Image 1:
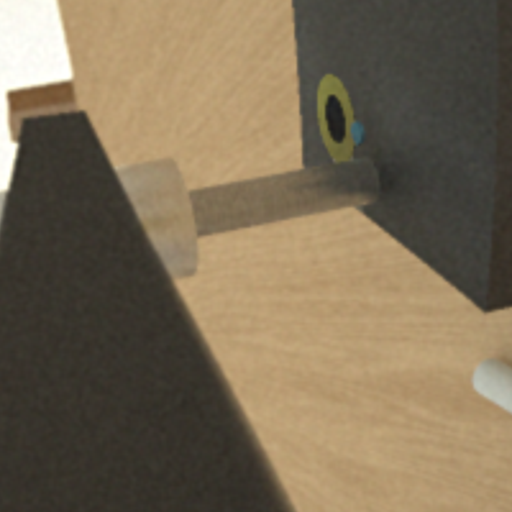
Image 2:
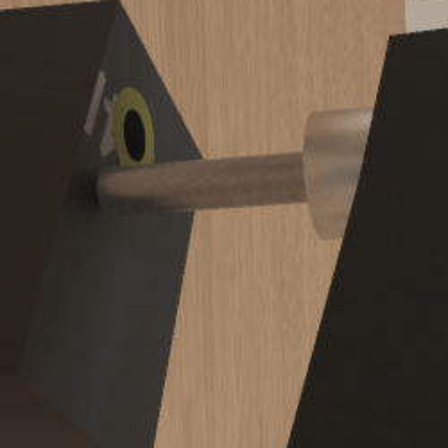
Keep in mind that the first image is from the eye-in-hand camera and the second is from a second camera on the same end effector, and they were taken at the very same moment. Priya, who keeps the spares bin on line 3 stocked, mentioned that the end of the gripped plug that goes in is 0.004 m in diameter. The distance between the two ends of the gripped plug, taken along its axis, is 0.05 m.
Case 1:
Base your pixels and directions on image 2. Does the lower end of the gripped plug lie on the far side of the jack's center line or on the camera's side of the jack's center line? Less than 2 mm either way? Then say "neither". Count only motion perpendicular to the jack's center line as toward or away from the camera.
Camera's side
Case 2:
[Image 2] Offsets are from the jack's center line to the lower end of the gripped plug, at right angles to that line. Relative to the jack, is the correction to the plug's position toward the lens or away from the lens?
Away from the lens
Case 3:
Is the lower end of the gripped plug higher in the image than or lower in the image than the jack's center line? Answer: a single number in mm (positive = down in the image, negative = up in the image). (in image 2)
5
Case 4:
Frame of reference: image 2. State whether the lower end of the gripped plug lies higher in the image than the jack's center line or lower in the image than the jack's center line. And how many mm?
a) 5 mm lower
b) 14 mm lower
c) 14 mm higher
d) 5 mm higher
a
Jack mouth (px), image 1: (335, 118)
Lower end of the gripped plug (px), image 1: (375, 179)
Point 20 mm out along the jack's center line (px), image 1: (132, 150)
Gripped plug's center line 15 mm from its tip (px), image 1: (214, 209)
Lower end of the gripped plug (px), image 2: (101, 192)
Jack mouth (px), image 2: (134, 135)
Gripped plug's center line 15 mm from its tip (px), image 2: (282, 178)
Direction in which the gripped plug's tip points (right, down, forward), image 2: [-0.99, 0.07, 0.14]
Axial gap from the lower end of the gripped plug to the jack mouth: 0 mm
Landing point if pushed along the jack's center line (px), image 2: (99, 192)
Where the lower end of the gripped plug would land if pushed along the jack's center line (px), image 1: (377, 178)
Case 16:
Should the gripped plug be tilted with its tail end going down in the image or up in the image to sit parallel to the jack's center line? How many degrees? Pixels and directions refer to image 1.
1° up
